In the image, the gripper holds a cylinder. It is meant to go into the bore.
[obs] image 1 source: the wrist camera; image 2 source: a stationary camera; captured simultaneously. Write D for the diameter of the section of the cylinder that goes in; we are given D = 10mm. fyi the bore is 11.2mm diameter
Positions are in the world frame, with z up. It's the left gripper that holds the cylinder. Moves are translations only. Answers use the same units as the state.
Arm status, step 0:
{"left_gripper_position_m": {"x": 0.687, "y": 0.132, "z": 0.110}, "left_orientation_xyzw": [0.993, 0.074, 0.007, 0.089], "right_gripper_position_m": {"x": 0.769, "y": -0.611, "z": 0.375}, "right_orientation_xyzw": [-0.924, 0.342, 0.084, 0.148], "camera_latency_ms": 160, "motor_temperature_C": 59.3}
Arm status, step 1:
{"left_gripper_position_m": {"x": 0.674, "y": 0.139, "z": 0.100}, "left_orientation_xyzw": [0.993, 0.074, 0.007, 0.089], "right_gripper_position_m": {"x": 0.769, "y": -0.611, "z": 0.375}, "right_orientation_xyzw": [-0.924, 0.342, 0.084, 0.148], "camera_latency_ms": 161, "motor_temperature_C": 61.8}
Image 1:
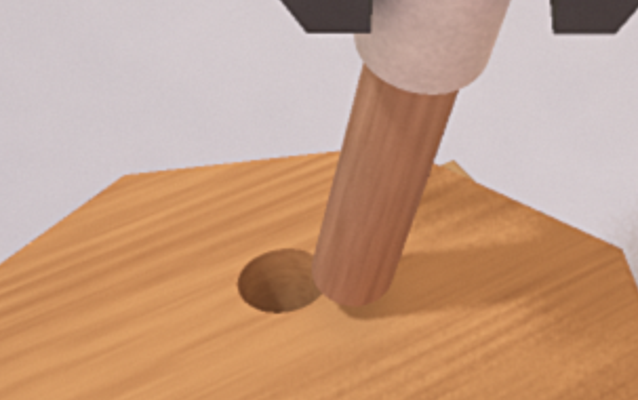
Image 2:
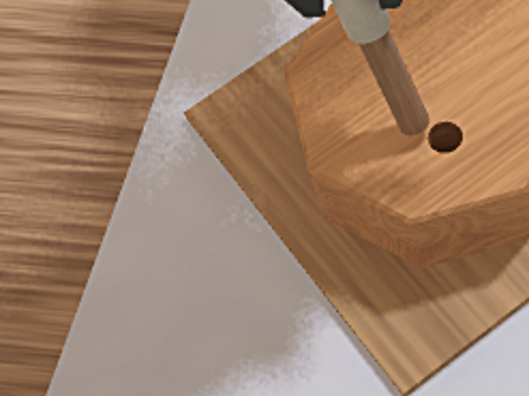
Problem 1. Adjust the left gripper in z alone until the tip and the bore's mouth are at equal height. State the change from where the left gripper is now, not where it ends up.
{"x": 0.000, "y": 0.000, "z": -0.004}

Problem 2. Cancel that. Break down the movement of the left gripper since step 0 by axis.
{"x": -0.013, "y": 0.007, "z": -0.010}

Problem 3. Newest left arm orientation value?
[0.993, 0.074, 0.007, 0.089]
